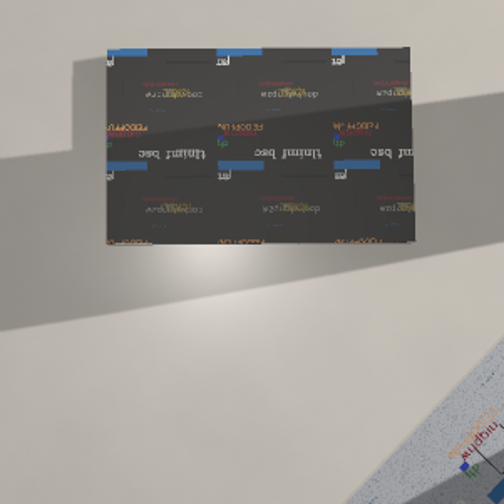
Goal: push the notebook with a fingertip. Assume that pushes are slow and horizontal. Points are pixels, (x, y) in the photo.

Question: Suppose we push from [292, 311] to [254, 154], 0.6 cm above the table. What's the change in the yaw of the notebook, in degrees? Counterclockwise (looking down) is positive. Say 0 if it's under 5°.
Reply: 0
